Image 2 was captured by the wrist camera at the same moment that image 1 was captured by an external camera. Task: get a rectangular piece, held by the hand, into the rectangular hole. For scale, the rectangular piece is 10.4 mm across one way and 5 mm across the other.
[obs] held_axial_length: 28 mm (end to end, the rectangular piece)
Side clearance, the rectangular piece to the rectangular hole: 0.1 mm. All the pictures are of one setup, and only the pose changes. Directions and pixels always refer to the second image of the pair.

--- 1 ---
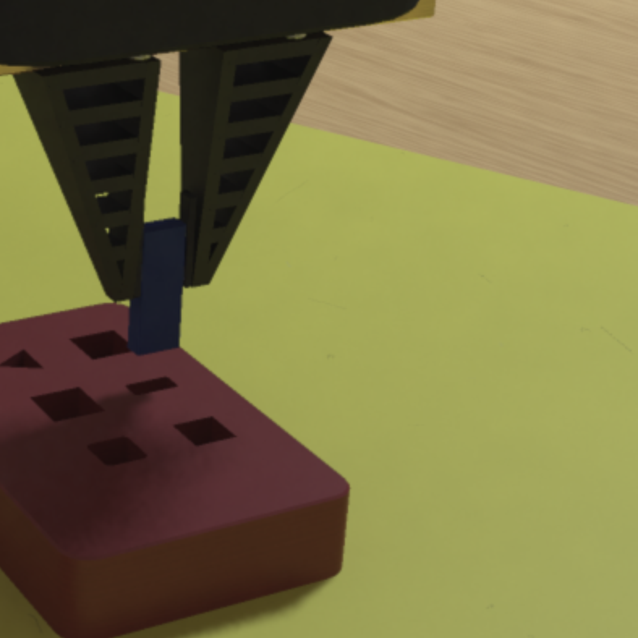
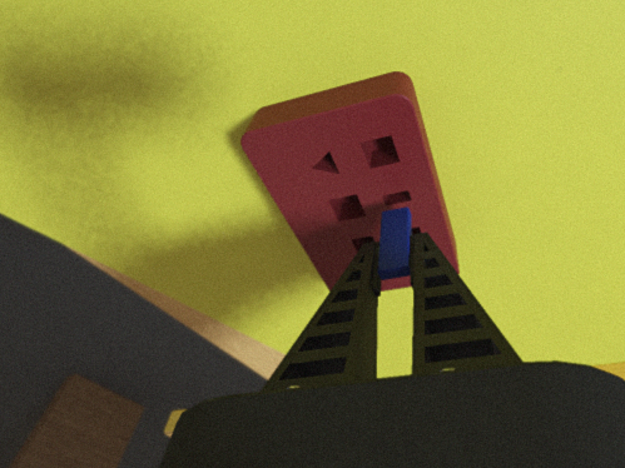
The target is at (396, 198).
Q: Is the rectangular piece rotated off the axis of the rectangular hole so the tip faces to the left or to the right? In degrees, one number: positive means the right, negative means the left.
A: 0

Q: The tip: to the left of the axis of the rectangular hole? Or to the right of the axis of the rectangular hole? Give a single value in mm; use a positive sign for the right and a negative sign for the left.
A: 0

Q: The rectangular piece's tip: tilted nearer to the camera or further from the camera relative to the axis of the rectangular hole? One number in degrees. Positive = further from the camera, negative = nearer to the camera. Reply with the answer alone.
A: 0

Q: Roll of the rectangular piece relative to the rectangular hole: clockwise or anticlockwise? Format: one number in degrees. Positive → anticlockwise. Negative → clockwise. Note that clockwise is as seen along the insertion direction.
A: 0

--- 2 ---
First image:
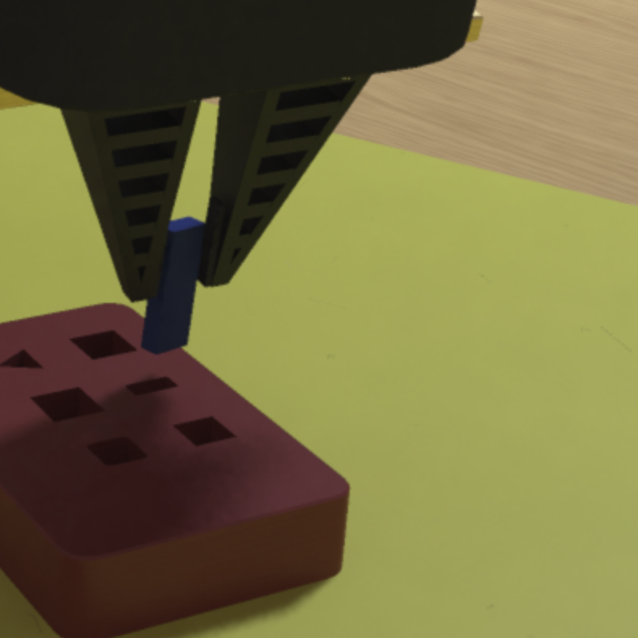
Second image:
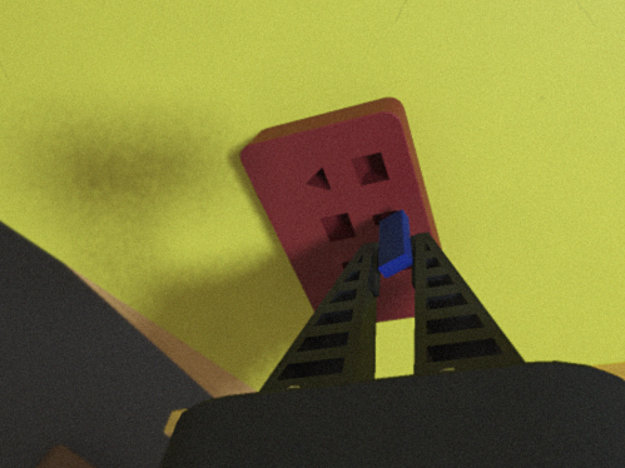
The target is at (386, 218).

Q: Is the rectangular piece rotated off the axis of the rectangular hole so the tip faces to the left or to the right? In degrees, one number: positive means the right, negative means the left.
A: -5

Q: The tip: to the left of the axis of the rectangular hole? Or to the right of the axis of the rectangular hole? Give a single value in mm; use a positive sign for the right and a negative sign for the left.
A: +3

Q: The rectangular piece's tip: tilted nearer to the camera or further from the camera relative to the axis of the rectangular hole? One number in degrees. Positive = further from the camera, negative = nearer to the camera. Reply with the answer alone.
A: +2

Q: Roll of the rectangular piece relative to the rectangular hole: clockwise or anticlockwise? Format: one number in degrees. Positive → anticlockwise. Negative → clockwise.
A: +17

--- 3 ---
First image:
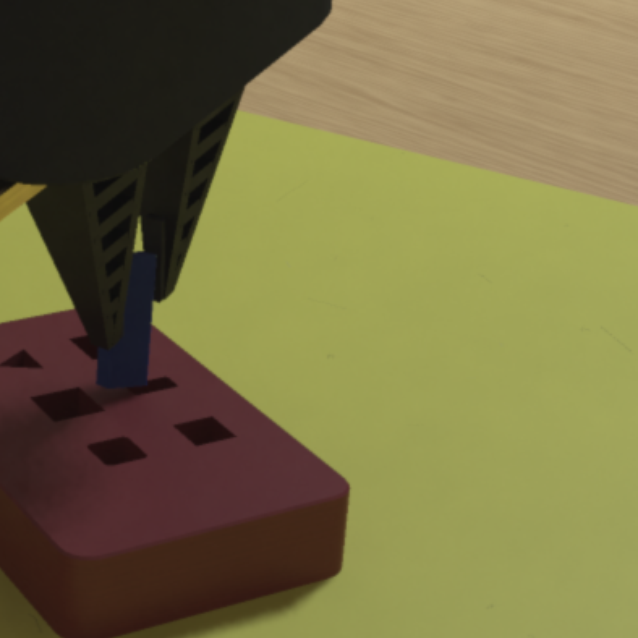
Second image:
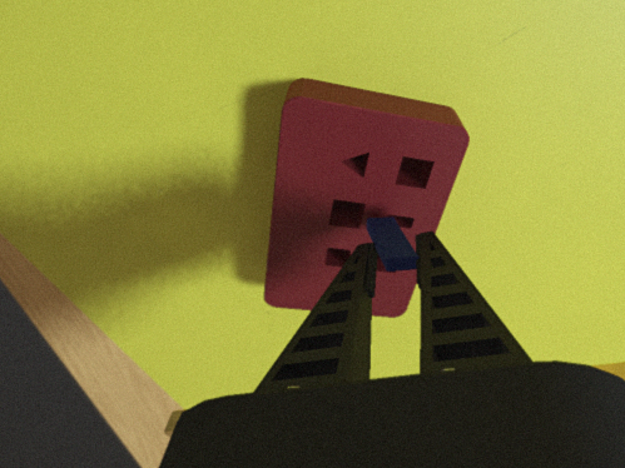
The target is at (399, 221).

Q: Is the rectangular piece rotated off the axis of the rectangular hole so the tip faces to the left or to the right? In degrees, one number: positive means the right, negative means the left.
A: -12

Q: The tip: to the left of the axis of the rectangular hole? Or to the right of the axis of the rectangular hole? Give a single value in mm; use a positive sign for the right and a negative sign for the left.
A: -7

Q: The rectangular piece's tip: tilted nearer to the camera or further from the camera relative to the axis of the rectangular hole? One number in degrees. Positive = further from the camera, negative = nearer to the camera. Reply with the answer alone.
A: +8

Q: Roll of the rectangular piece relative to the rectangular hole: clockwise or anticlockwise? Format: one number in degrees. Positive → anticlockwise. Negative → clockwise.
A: +6

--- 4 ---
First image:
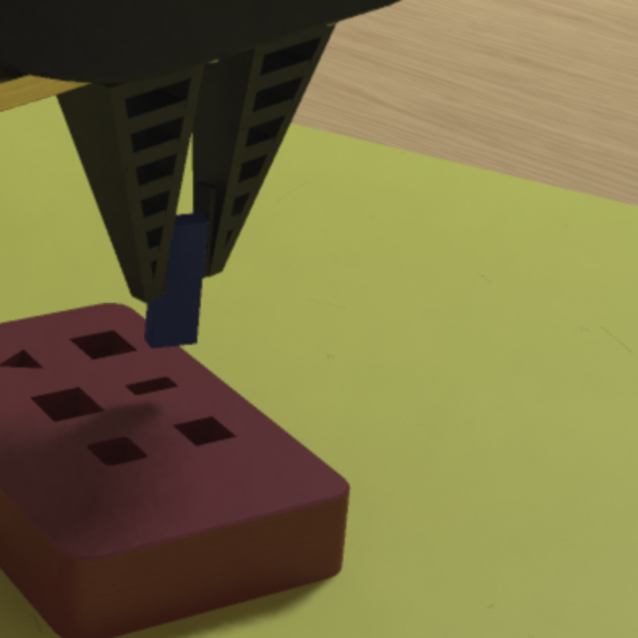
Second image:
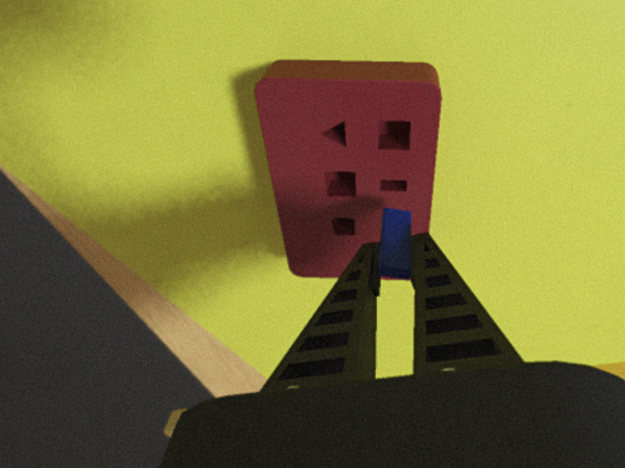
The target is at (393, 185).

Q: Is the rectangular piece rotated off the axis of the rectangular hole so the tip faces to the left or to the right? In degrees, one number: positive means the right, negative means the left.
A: 0

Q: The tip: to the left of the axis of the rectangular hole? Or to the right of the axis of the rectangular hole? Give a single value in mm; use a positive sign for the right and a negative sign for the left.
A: +2

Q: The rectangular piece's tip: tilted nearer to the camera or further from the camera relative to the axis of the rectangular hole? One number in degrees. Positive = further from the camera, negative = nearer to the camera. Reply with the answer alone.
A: -3

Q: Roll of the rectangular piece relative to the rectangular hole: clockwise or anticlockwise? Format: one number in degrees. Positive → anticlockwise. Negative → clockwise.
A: -10
